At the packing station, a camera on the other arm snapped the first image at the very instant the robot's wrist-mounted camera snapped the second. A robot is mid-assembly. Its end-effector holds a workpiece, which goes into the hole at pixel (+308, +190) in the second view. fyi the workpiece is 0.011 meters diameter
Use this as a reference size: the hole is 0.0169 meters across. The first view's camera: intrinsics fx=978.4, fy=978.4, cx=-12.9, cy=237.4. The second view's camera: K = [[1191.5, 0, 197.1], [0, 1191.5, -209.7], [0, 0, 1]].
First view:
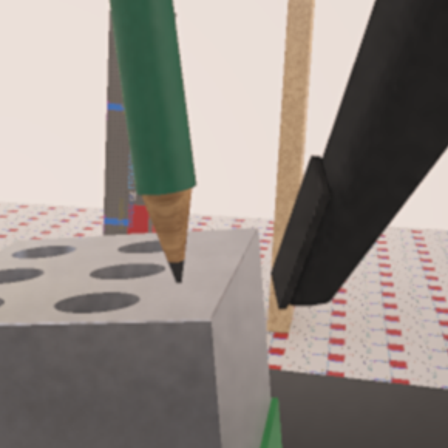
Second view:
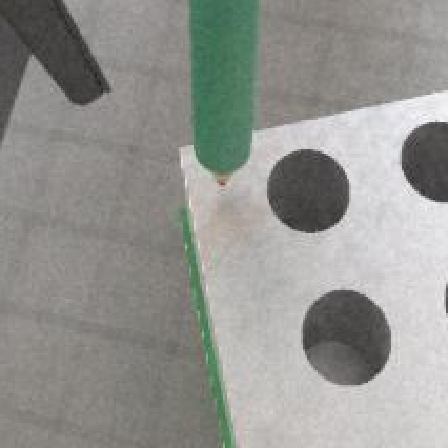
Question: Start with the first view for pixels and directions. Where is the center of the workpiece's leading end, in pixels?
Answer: (179, 282)
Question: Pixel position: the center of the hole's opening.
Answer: (96, 302)
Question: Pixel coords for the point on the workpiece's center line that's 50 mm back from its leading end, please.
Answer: (142, 8)
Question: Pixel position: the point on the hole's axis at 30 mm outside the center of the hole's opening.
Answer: (81, 149)
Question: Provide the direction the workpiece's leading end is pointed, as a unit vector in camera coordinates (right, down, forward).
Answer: [0.17, 0.97, 0.20]
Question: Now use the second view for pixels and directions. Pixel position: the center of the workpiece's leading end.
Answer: (222, 183)
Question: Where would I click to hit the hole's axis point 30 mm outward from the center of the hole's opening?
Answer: (315, 136)
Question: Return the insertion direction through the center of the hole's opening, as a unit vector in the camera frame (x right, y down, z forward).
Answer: [0.03, 0.59, 0.80]
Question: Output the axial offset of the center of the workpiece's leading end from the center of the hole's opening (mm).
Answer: 4.2 mm
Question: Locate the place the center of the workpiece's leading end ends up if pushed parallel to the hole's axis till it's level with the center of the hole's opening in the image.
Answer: (222, 190)
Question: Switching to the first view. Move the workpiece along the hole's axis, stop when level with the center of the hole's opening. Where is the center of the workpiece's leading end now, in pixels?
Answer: (180, 304)
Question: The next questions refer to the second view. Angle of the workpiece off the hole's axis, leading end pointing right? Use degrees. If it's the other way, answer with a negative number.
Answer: -1.0
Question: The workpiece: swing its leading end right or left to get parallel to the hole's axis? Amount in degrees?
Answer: Right, 1.0 degrees
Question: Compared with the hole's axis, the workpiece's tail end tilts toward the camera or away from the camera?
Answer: Away
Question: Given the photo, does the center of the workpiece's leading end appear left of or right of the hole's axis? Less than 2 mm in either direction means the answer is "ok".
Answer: Left
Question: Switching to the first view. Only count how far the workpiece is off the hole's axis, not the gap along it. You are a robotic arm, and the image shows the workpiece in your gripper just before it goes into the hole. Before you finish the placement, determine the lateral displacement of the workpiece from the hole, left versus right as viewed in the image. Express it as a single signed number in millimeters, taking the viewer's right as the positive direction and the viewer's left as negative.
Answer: +15.8 mm
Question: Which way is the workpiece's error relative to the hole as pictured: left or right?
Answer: Right
